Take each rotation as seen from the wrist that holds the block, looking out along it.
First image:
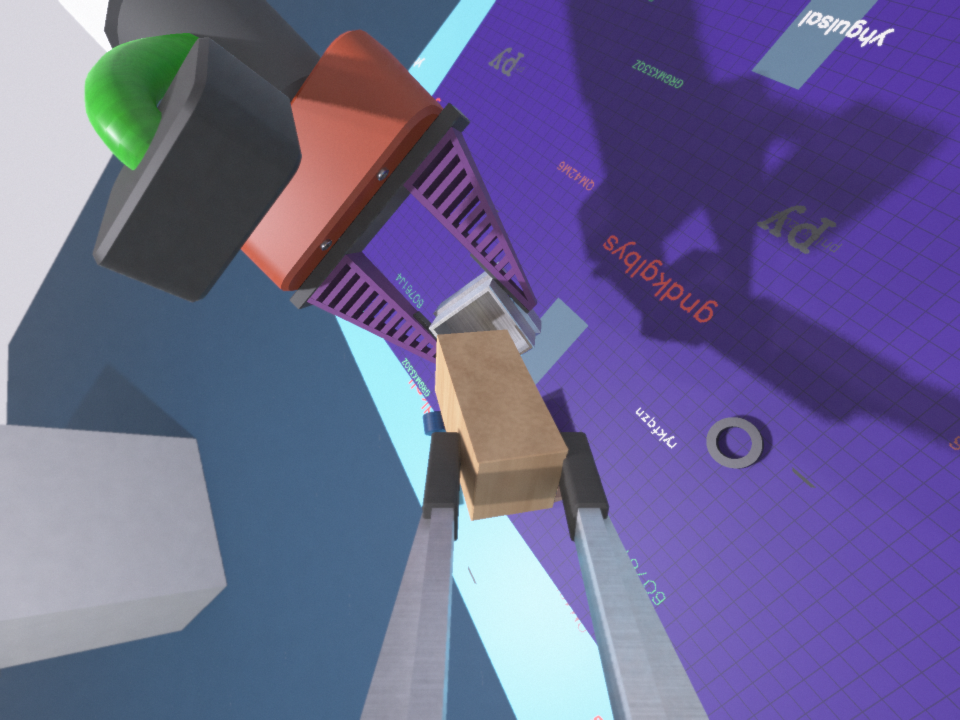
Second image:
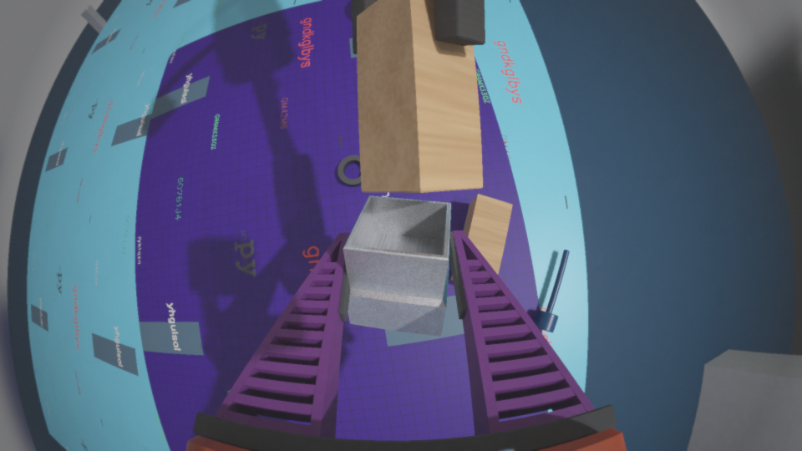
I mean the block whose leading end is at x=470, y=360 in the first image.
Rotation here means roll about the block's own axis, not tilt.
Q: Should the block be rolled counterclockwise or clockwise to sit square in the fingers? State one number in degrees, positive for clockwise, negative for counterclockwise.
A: -4
